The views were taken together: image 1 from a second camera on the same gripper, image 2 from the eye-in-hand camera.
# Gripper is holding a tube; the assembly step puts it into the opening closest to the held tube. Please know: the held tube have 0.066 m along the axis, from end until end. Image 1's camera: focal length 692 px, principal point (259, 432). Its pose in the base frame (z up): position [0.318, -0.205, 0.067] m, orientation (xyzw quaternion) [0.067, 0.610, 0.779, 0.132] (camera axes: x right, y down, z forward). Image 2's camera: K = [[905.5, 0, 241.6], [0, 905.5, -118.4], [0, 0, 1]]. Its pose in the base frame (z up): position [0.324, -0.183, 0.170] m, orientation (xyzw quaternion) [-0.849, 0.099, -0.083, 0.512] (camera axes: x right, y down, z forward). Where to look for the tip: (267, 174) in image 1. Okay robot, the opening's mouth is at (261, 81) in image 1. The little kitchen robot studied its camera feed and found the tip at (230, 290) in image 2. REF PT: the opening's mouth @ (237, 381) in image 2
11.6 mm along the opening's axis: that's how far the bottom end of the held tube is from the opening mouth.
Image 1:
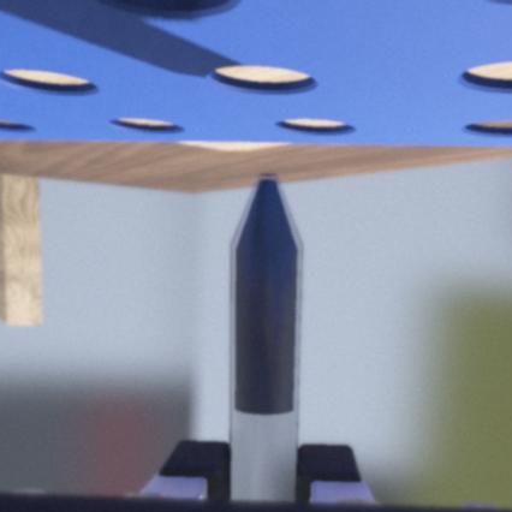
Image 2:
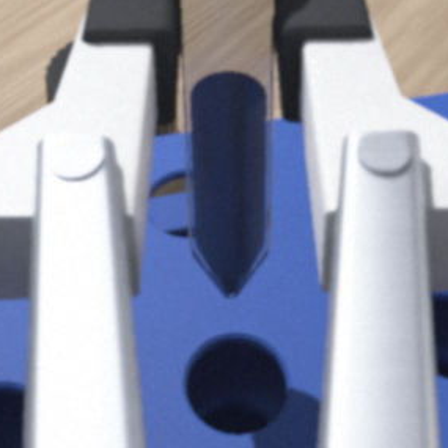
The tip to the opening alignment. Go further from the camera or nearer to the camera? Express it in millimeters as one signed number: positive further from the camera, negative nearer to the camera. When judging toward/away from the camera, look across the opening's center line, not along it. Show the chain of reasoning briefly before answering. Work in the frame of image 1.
Image 1: tip at (267, 174), opening at (261, 81)
Image 2: tip at (230, 290), opening at (237, 381)
Let g be the gap along the axis, d the offset away from image 1's camera, and s the offset to the right in image 1
s ≈ 1.6 mm
In image 1 it looks 12.7 mm out along the axis: 0.98 g + 0.22 d = 12.7
In image 2 it looks 11.6 mm out along the axis: 0.55 g + 0.83 d - 0.01 s = 11.6
Solving: g = 11.5 mm, d = 6.4 mm
Answer: -6.4

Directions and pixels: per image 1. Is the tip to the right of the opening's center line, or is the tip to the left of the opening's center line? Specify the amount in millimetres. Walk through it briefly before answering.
Tip at (267, 174), opening at (261, 81)
Gap along the axis ≈ 11.6 mm
Pushed straight in, it lands at (272, 92)
Its miss has a component of 11.1 px to the right
Scale that way ≈ 6.87 px/mm
Offset = 11.1 / 6.87 = 1.6 mm
Answer: Right, 1.6 mm

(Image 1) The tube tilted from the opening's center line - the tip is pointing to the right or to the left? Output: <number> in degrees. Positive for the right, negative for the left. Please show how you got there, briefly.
Tip at (267, 174)
50 mm back along its center line: (262, 483)
If it were straight, that would be at (250, 482)
The difference has a component of 12.5 px to the right
At about 5.82 px/mm, that's 12.5 / 5.82 = 2.1 mm
Its back end leans asin(2.1 / 50) = 2° that way, so its tip points to the left
Answer: -2
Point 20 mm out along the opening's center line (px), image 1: (254, 229)
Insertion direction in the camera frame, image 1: [0.06, -0.97, -0.25]
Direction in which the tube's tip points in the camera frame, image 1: [0.01, -0.97, -0.24]
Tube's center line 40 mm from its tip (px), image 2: (228, 76)
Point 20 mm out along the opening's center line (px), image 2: (242, 289)
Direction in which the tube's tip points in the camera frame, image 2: [0.00, 0.88, 0.47]
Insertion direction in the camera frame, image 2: [-0.04, 0.89, 0.46]
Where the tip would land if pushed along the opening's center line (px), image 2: (228, 341)
